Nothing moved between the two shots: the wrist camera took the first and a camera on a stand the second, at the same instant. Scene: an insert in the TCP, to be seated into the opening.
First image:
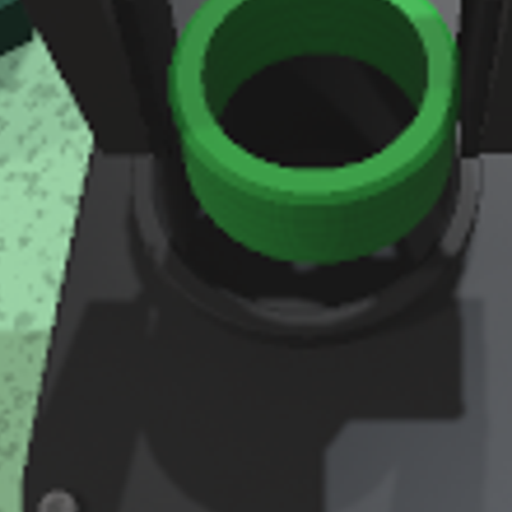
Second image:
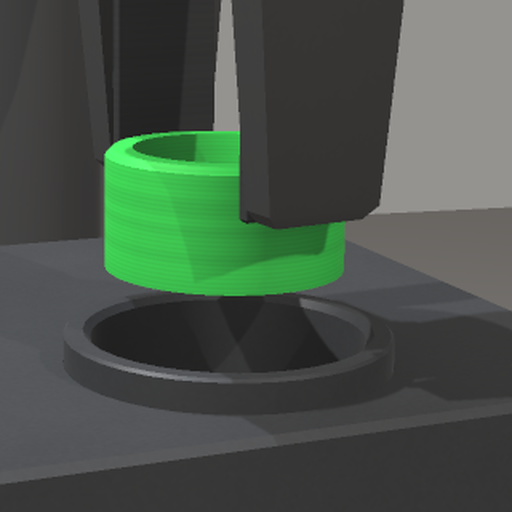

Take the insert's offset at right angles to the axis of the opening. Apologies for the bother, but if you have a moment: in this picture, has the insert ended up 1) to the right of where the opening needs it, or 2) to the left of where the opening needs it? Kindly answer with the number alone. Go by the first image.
1
